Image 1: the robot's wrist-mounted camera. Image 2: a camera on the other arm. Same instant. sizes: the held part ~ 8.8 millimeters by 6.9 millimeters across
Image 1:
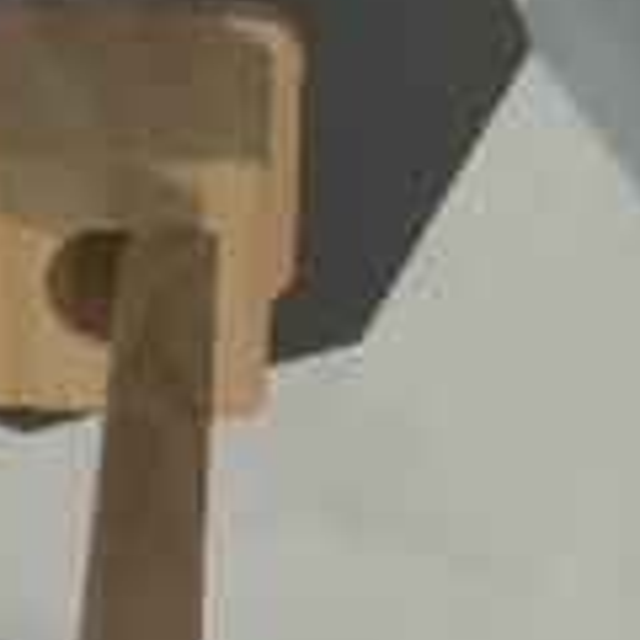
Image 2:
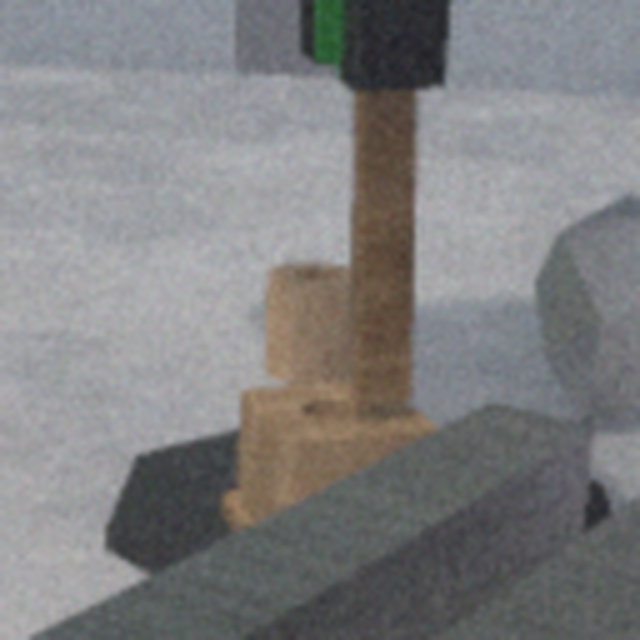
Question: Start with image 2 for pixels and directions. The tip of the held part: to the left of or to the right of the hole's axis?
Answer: Right
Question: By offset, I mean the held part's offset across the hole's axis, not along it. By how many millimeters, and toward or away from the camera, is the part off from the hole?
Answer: 3.5 mm toward the camera.
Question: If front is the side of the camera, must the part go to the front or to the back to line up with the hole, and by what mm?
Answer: To the back, 3.5 mm.
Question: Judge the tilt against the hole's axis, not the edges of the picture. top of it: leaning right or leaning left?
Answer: left
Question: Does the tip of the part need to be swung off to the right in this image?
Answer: No.
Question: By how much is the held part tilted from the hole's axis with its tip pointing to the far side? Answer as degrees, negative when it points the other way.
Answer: 2
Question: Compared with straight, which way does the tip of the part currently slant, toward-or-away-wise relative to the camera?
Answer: Away from the camera
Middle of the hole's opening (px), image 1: (110, 289)
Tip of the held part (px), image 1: (182, 274)
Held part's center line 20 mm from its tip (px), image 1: (166, 490)
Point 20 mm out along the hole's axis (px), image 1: (79, 487)
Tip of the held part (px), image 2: (380, 395)
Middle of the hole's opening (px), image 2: (337, 408)
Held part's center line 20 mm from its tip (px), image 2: (383, 259)
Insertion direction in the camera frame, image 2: [-0.01, 0.92, 0.39]
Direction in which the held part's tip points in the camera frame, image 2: [0.03, 0.91, 0.41]
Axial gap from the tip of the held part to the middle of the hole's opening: 3.4 mm
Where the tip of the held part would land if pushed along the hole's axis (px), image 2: (379, 418)
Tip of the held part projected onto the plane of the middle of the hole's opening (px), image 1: (185, 245)
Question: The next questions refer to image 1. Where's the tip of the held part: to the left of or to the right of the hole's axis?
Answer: Right
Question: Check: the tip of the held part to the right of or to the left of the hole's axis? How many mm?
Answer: 5.0 mm right
